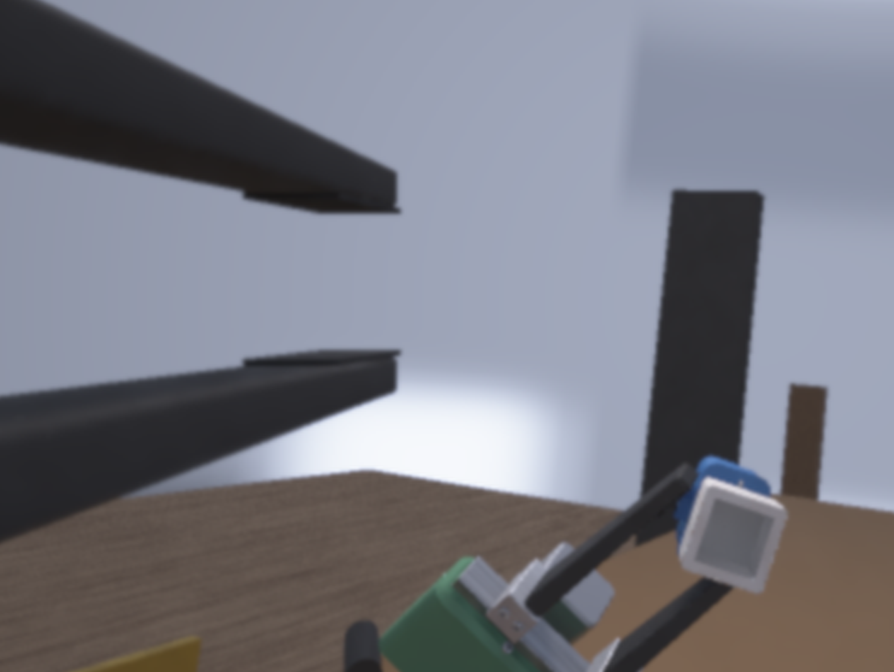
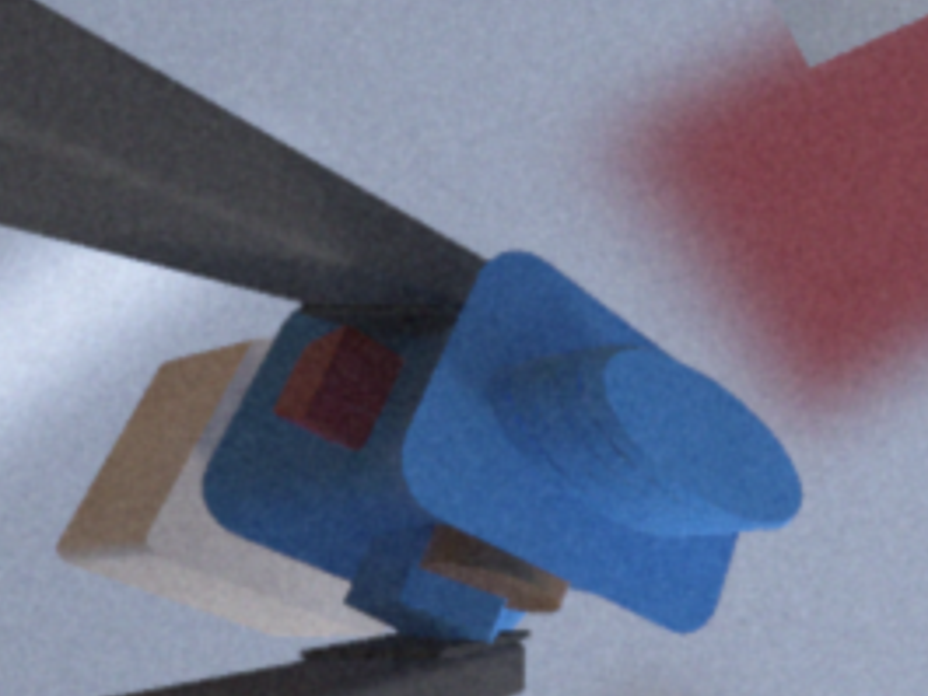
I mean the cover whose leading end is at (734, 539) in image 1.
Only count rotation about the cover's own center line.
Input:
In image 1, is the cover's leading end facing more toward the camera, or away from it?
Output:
toward
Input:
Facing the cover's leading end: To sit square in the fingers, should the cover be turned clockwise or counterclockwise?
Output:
clockwise
